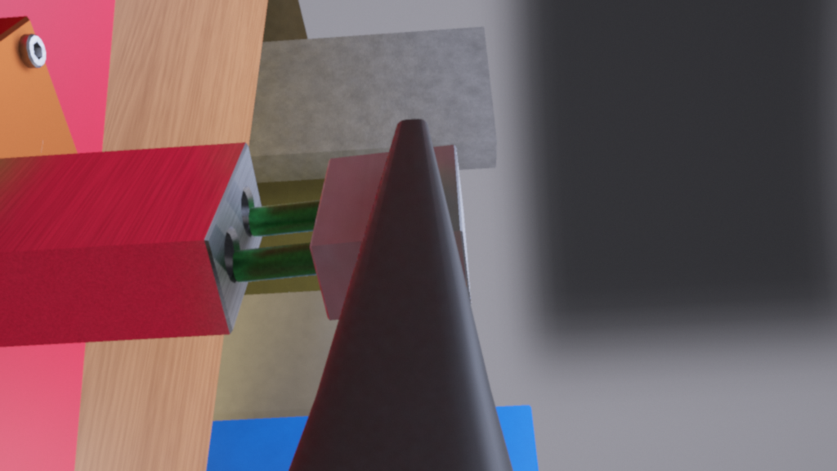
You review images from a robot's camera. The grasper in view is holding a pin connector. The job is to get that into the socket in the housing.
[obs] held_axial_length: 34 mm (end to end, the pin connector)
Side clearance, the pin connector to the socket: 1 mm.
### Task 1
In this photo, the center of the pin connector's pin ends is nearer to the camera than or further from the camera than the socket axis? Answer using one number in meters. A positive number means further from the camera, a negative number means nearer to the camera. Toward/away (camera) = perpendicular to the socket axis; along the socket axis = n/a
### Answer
0.0012
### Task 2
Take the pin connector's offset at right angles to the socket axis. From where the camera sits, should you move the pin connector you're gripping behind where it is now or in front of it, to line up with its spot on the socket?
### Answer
In front
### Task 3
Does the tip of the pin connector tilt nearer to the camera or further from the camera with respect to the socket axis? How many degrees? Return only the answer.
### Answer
further, 2°
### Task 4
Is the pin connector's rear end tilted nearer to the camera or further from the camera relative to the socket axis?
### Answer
nearer
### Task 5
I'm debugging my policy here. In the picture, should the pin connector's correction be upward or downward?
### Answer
Upward
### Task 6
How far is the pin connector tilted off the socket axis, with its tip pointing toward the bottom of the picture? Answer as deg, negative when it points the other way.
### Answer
3
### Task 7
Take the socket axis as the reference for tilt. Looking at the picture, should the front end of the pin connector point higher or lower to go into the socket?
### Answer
higher
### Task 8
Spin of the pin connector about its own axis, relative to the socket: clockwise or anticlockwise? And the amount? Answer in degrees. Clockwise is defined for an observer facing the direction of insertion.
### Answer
0°
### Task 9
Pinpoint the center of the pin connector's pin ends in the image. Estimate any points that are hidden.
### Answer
(245, 243)
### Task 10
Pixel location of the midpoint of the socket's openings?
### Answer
(241, 232)
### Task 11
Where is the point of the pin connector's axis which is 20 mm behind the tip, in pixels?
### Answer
(374, 229)
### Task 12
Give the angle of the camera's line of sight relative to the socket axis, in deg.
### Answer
74°
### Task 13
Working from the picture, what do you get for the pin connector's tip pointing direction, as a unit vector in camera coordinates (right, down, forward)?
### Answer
[-0.99, 0.10, 0.07]
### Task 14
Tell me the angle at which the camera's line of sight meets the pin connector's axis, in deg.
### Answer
73°
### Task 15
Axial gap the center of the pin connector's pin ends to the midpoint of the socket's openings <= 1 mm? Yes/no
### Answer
yes
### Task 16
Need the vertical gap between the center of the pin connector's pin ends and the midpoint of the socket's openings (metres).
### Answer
0.0003 m
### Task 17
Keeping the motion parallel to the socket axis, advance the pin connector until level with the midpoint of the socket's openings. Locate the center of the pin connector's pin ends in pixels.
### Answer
(243, 243)
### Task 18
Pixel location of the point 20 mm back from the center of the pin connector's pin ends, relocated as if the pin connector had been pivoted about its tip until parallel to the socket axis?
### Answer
(375, 235)
